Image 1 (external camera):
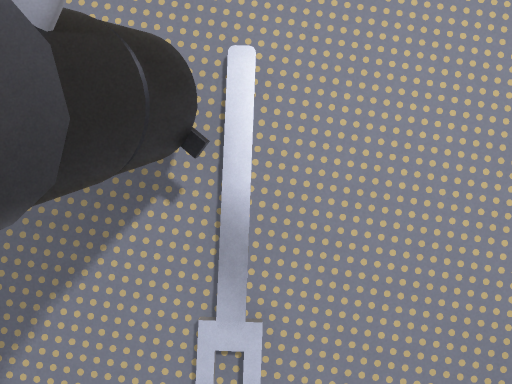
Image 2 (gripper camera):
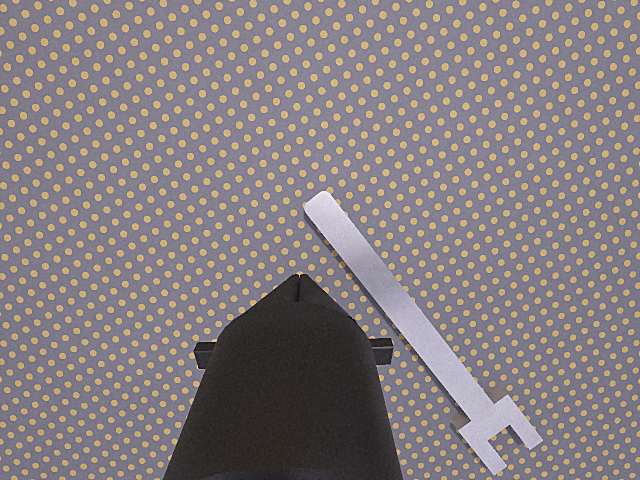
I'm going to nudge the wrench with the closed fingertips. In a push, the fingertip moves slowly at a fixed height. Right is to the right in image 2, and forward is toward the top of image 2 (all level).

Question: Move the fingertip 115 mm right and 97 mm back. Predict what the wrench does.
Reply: It slides along with almost no turn.

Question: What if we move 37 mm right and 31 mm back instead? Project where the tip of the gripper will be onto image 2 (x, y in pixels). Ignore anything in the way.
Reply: (356, 326)

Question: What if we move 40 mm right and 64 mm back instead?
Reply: (360, 372)
